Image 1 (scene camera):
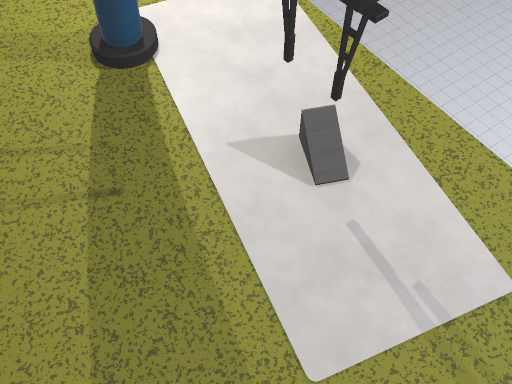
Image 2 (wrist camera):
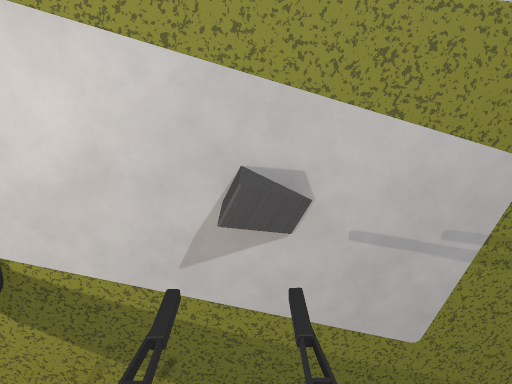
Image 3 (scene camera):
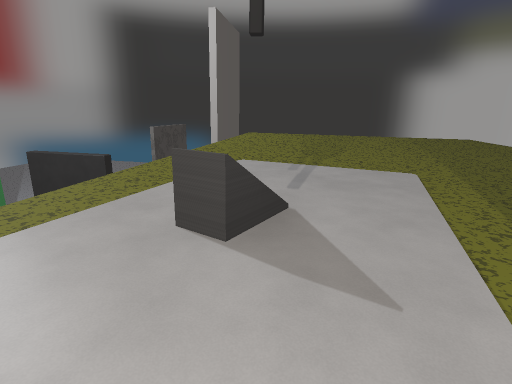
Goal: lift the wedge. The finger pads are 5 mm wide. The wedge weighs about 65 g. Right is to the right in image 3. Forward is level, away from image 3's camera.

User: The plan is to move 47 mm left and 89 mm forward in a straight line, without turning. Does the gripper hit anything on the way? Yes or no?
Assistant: No
